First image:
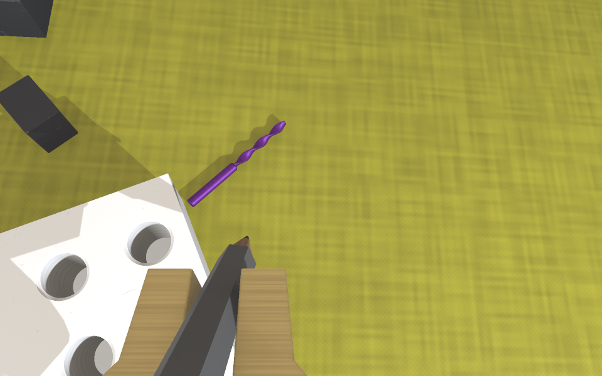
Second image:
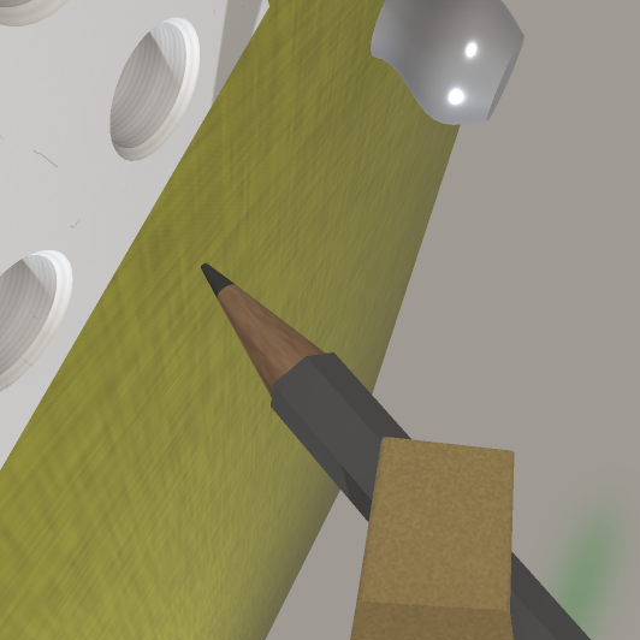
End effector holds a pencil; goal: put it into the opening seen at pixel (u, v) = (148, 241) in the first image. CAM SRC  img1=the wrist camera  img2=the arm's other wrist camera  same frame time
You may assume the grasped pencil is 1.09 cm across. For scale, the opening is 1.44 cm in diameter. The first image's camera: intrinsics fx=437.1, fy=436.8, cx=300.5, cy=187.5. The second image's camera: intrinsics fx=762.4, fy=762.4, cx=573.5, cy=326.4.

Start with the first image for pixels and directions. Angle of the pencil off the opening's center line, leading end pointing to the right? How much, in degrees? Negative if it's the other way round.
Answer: 5
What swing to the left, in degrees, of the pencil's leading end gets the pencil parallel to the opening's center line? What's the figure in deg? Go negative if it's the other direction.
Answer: 5
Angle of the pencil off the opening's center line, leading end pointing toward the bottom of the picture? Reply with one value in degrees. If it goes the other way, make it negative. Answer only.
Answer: -29
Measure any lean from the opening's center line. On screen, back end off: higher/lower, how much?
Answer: Lower, 29°
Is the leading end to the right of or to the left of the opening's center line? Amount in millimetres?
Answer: 33 mm right
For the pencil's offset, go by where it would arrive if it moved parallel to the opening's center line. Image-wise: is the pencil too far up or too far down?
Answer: Too far up
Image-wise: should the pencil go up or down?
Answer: Down
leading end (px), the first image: (247,237)
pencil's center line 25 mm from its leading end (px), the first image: (236,263)
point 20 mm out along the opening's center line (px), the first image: (133,227)
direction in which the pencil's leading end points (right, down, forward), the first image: [0.00, -0.18, 0.98]
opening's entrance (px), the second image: (158,91)
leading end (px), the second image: (204,265)
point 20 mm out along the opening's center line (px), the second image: (332,172)
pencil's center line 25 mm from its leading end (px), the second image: (309,387)
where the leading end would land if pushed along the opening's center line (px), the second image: (183,256)
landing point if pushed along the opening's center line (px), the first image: (247,239)
